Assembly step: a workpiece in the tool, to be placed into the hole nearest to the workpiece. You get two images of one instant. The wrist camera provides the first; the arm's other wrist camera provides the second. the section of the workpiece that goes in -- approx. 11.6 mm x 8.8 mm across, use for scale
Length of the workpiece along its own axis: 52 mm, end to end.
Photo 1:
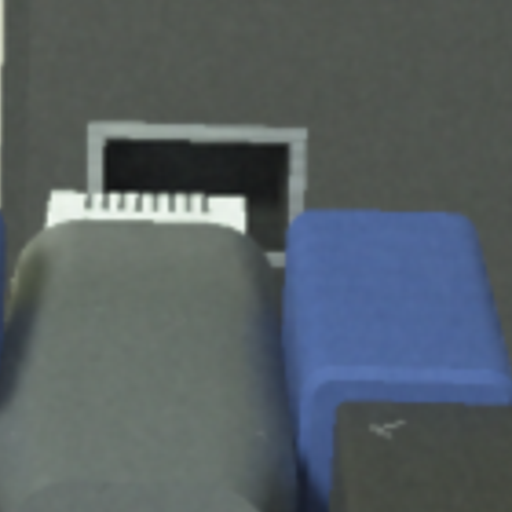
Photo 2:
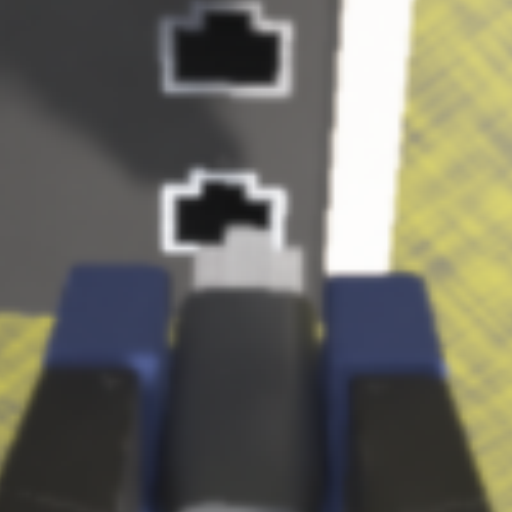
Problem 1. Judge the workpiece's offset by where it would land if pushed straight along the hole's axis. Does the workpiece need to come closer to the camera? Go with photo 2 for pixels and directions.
No.

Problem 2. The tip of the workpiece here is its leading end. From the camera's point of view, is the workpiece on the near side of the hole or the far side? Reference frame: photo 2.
The near side.

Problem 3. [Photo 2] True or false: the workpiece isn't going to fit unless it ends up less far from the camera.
False

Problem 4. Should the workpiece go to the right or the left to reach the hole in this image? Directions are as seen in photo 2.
The left

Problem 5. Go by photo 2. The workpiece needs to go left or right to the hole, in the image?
Left

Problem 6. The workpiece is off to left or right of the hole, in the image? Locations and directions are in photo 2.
Right

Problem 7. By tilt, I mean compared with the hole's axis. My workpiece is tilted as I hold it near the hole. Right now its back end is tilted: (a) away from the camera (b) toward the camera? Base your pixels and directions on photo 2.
b
